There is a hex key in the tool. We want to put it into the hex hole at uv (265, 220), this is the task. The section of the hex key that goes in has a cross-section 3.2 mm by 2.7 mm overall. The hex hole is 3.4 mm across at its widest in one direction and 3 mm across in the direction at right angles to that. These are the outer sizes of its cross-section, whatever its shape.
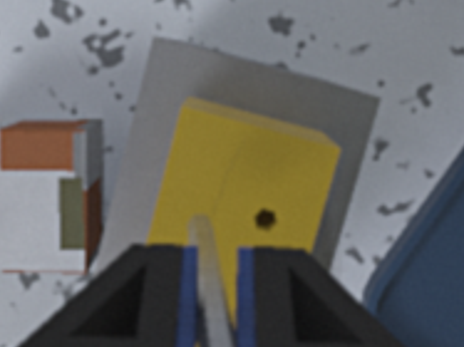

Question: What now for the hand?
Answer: Swing the hex key's back end 3° left, pivoting on its tip. Twist it 14° clockwise, as seen from its back end. Move the hex key 9 mm right and 1 mm down in the image. Then guide it straight in.
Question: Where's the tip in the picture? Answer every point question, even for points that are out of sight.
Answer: (199, 224)
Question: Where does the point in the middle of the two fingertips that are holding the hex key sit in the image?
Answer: (217, 281)
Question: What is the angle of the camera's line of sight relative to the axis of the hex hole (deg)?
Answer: 9°
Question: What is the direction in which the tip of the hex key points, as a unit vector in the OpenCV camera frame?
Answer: [-0.03, -0.21, 0.98]
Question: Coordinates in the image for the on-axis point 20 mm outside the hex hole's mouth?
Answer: (271, 246)
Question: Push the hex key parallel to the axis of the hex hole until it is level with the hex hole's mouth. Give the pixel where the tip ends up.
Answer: (201, 213)
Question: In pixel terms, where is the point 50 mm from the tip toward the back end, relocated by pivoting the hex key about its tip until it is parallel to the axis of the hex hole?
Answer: (187, 319)
